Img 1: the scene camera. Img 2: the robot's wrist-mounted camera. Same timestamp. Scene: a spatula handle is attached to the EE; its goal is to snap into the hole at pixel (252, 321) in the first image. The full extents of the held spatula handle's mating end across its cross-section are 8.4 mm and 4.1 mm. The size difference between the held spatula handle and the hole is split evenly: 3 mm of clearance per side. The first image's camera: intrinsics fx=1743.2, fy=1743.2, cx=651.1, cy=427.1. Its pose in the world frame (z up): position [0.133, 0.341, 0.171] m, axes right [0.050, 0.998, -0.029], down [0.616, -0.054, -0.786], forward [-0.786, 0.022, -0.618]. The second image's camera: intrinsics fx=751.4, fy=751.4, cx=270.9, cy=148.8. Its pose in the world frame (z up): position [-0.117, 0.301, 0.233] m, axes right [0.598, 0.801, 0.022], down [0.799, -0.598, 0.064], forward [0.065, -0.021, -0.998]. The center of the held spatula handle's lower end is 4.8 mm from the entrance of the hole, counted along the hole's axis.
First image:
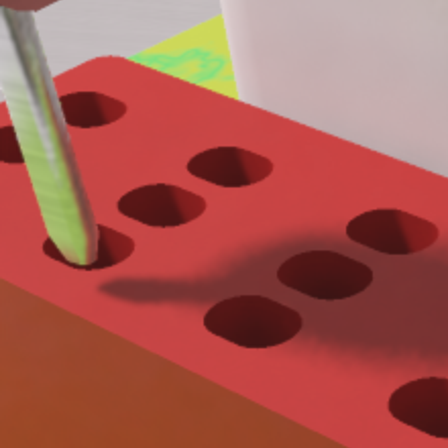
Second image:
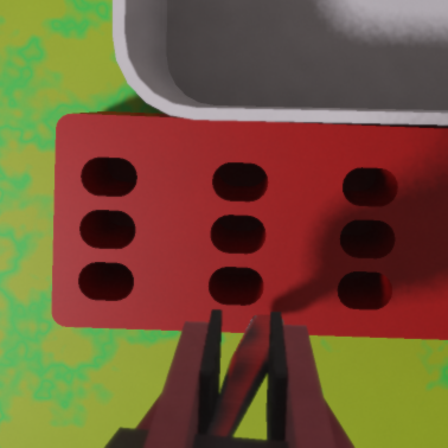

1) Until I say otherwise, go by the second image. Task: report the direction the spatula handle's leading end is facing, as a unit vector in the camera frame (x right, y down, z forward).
[0.10, -0.02, 0.99]
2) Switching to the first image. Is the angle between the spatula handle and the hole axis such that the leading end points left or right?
Right
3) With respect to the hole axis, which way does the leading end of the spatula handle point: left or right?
Right
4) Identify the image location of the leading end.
[81, 258]
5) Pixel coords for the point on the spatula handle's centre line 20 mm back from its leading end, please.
[38, 120]
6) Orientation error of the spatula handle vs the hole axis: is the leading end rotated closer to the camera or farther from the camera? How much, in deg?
7 deg closer
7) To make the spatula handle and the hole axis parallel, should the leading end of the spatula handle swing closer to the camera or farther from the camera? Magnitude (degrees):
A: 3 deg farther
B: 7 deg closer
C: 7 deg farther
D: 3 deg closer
C
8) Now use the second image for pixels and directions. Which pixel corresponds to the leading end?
[269, 319]
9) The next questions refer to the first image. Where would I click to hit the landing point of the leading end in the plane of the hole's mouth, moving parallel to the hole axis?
[89, 288]
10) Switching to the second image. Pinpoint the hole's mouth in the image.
[364, 290]
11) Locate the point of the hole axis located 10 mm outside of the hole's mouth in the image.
[370, 300]
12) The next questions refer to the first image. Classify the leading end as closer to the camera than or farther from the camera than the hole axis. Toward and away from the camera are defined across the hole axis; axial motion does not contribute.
Farther
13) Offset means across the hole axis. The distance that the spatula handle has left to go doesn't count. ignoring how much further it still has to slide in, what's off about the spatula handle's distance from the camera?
it's too far
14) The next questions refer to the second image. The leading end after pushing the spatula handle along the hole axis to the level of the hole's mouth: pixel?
[268, 314]
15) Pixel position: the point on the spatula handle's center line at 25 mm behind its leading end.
[257, 347]
